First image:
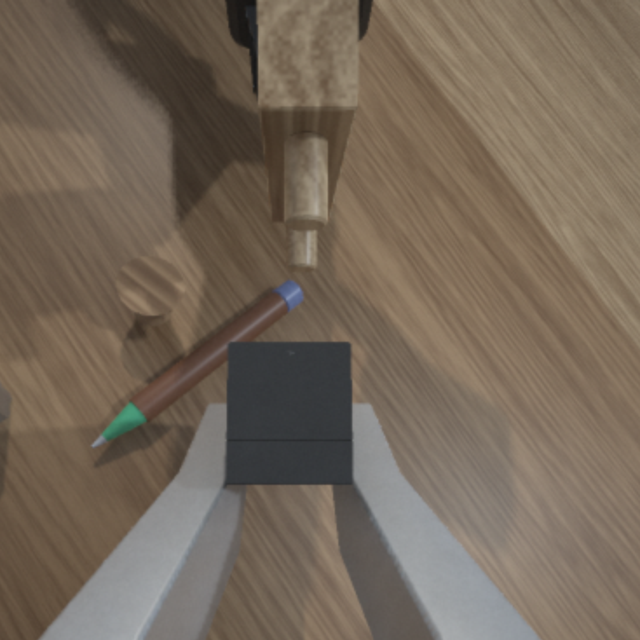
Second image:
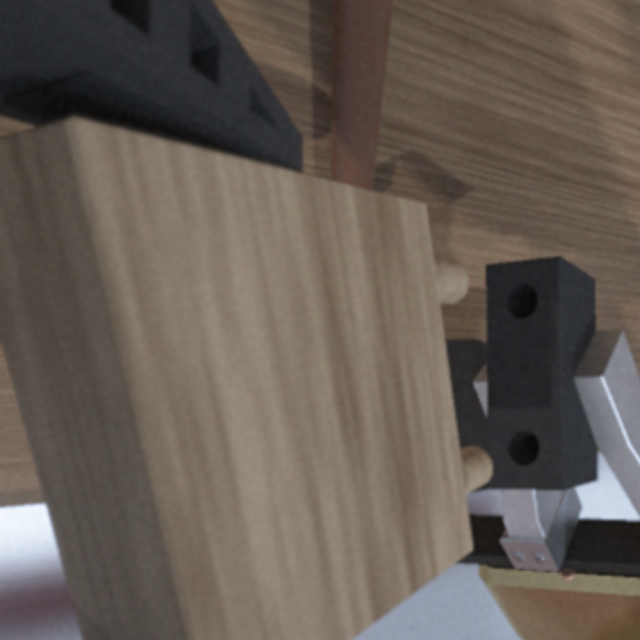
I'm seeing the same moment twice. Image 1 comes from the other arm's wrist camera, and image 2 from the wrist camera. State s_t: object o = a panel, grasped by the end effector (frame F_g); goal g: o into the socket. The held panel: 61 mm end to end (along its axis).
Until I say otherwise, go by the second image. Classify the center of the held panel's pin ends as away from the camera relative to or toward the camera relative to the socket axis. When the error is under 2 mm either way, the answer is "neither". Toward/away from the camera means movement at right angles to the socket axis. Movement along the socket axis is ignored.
toward

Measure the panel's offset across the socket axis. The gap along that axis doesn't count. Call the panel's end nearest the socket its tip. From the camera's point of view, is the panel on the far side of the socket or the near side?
The near side

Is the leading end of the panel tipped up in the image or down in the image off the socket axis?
up

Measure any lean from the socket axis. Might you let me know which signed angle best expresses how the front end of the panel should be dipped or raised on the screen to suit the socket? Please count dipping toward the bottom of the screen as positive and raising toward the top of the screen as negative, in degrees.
+12°
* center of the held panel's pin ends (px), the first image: (303, 251)
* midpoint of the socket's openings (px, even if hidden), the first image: (289, 377)
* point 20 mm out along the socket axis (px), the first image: (289, 293)
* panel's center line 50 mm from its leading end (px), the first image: (302, 21)
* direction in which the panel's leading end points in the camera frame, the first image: [0.01, 1.00, 0.08]
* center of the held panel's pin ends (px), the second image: (464, 375)
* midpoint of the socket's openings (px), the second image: (522, 374)
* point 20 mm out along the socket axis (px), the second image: (476, 366)
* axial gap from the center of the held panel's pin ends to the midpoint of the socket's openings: 29.2 mm
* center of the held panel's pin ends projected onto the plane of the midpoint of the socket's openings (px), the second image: (534, 384)
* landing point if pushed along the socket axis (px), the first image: (303, 374)
